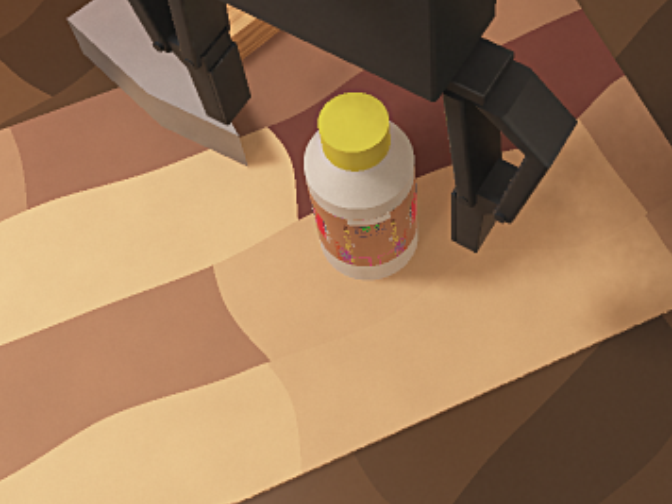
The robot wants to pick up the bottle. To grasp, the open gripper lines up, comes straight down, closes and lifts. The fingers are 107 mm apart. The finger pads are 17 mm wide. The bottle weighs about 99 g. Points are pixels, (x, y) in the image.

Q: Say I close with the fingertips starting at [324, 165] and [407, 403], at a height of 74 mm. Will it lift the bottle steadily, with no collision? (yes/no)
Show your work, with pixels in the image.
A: Way in: a finger hits the bottle at [334, 126].
Answer: no
